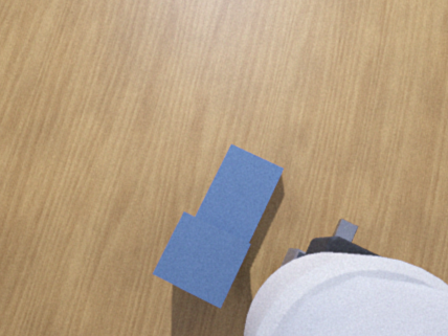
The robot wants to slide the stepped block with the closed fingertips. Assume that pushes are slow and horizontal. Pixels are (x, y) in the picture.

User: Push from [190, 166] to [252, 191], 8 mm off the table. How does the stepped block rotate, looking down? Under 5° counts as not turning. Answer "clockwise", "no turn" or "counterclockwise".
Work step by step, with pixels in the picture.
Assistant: In the picture, it goes mostly right.
The center of mass is at [215, 239].
The push's line passes above the center of mass.
Pushing right, above the center of mass, turns it clockwise.
Answer: clockwise
